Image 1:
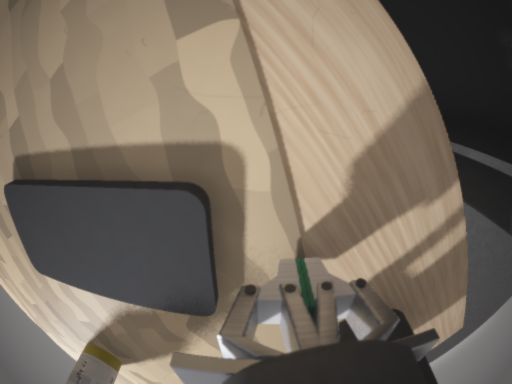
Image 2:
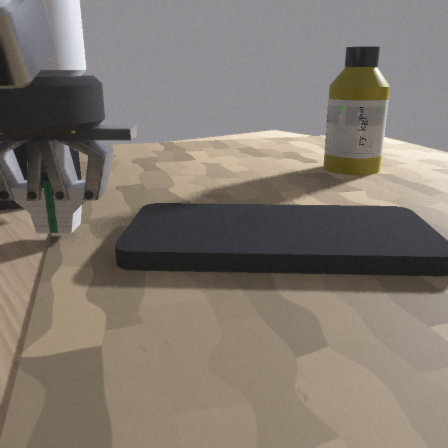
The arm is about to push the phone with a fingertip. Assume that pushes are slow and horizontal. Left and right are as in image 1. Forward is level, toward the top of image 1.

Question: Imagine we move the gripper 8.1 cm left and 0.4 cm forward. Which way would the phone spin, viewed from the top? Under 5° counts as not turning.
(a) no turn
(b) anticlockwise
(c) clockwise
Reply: a

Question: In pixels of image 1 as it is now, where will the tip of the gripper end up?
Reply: (139, 256)

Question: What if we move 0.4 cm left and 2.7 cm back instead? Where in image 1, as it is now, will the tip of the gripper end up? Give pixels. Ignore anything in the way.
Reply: (286, 306)

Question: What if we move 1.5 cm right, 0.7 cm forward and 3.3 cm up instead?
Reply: (349, 312)
